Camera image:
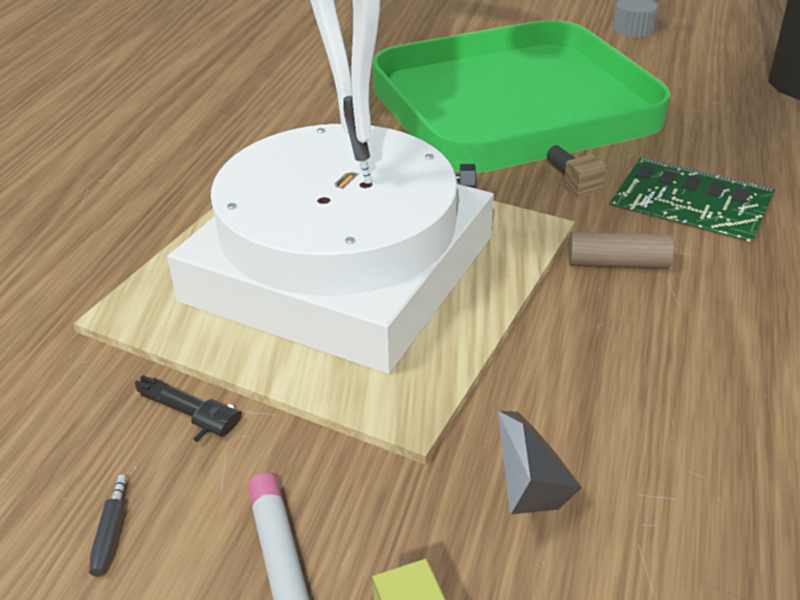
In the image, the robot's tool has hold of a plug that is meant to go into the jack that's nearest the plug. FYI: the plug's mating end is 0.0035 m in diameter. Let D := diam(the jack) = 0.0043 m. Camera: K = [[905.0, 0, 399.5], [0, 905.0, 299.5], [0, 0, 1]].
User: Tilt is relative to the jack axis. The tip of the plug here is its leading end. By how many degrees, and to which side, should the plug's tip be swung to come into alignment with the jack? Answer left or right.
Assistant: 9 degrees, left
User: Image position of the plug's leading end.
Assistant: [368, 182]
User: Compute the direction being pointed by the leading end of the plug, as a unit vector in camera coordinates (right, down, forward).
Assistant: [0.18, 0.75, 0.64]
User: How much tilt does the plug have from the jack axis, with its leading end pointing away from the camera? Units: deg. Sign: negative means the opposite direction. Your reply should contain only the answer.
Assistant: 1
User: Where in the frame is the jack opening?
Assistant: [365, 185]
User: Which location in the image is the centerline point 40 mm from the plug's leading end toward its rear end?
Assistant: [350, 107]
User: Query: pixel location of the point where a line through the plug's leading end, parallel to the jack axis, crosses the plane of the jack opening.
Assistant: [368, 184]
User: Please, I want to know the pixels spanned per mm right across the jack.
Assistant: 2.1
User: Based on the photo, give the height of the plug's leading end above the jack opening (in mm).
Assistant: 1.2 mm
